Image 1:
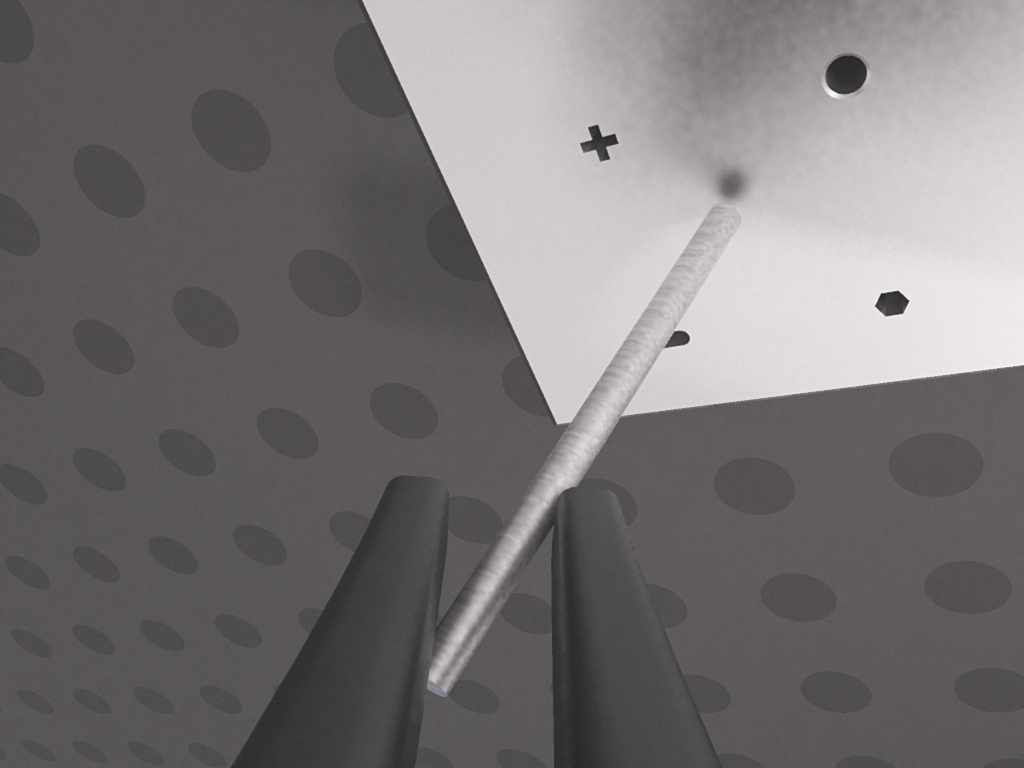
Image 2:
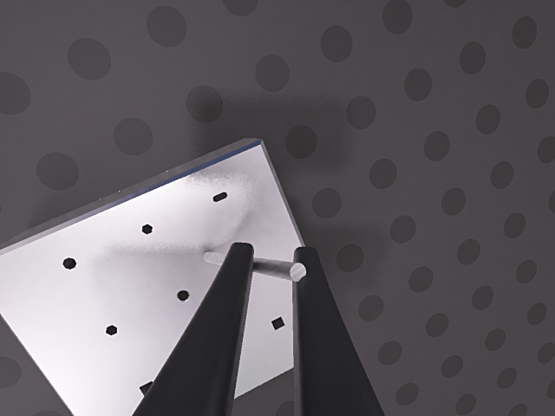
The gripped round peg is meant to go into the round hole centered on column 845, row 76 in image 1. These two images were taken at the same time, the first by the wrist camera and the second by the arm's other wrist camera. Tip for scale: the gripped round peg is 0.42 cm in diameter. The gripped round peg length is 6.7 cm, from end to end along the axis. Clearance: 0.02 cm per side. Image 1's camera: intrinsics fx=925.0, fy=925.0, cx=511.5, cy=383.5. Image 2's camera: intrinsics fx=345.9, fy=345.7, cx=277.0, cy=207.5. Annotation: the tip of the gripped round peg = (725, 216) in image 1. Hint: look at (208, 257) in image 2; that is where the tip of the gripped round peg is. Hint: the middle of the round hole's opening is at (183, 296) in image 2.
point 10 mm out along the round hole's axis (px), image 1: (844, 111)
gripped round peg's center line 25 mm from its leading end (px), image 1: (635, 358)
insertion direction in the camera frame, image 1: [0.28, -0.61, 0.74]
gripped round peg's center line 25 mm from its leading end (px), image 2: (231, 260)
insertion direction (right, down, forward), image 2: [-0.23, -0.20, 0.95]
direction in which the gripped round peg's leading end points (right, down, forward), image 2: [-0.47, 0.07, 0.88]
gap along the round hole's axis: 4 mm
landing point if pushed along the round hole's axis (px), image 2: (208, 253)
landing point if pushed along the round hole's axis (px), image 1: (729, 201)

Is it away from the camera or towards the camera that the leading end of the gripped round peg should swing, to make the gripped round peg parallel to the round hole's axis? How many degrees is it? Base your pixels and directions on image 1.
15° away

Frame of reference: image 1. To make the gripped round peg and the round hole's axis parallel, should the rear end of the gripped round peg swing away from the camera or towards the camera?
towards

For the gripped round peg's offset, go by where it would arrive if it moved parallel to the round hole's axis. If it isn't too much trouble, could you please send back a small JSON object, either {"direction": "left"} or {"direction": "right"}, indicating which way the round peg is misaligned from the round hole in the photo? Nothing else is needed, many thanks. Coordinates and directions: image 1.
{"direction": "left"}

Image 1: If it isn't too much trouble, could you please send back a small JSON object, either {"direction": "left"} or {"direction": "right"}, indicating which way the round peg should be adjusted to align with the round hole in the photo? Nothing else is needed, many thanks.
{"direction": "right"}

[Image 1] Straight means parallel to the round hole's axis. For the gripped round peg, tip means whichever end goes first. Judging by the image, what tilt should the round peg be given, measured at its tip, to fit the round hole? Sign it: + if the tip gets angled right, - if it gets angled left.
-16°

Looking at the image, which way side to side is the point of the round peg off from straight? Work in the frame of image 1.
Right

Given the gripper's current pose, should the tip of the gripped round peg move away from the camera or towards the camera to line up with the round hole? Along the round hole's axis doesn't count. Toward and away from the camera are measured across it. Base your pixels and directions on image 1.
towards

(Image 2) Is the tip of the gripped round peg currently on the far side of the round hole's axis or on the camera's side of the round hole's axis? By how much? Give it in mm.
18 mm to the camera's side

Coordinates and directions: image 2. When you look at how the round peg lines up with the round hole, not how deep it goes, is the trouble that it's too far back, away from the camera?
No

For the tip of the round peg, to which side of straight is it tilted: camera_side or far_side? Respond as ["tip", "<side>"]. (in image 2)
["tip", "far_side"]

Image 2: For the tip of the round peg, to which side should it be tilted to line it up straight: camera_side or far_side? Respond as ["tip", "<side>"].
["tip", "camera_side"]
